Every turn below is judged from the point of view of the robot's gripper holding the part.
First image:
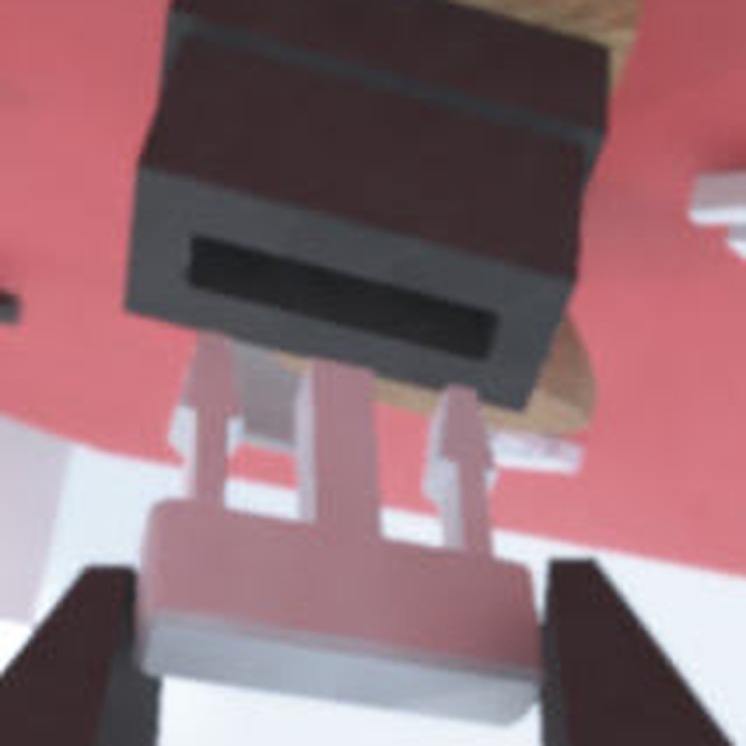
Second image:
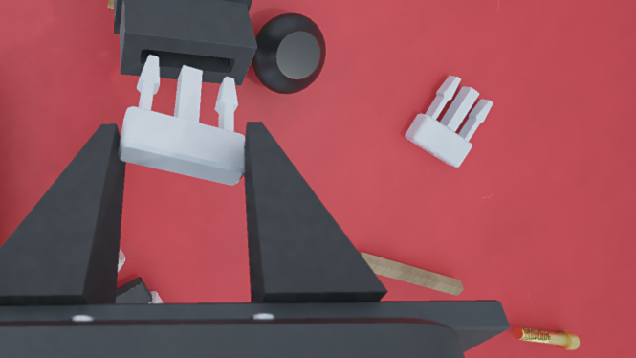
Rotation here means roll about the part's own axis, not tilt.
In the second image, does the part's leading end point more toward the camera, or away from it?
Away
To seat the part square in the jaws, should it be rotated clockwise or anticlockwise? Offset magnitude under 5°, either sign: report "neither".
Anticlockwise
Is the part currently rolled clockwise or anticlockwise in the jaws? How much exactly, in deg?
Clockwise, 20°
